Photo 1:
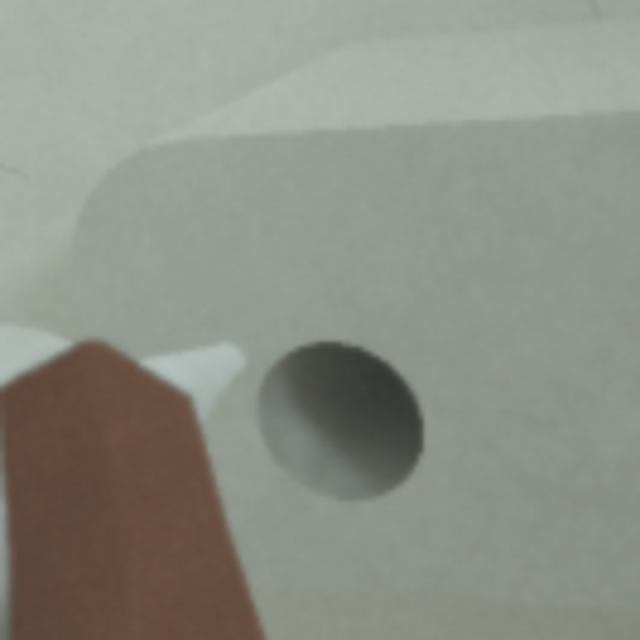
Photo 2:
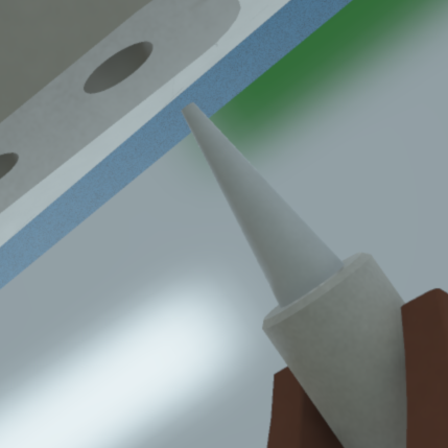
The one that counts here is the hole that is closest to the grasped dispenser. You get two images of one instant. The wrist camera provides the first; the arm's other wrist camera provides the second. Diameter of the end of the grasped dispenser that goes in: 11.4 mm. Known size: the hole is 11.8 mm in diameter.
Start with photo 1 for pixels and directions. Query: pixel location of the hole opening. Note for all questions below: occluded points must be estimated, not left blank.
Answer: x=338, y=421

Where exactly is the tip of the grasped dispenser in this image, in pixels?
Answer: x=228, y=360

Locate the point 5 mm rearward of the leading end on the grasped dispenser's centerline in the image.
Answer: x=201, y=376

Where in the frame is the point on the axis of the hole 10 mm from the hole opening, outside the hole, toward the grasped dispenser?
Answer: x=289, y=464

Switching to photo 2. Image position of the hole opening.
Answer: x=118, y=68

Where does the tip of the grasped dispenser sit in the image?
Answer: x=187, y=106

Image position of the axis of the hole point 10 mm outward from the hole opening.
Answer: x=158, y=124

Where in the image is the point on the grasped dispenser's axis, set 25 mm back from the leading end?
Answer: x=283, y=245

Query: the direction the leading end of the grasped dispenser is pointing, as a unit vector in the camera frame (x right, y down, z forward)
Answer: [-0.57, -0.82, 0.05]

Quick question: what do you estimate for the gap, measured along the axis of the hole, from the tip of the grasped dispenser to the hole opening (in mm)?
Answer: 9

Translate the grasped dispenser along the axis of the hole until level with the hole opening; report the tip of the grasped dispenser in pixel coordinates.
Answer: x=154, y=59

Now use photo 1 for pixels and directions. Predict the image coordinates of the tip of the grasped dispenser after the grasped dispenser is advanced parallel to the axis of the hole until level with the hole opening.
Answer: x=273, y=326

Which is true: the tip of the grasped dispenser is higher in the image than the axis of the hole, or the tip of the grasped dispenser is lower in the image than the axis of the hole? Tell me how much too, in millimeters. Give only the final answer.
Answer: 6 mm higher

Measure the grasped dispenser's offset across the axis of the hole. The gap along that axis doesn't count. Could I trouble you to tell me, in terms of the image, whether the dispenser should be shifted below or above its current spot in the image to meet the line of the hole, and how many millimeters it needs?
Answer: Below, 6 mm

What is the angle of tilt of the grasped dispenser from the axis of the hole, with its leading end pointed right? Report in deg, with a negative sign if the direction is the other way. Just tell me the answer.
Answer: 0

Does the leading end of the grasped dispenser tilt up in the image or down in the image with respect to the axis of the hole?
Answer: Down

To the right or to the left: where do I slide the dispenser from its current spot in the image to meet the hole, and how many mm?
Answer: To the right, 5 mm

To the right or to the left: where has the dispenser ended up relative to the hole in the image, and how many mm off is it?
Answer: To the left, 5 mm

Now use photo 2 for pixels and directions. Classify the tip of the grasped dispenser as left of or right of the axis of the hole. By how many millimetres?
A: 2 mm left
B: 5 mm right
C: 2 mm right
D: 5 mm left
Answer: B
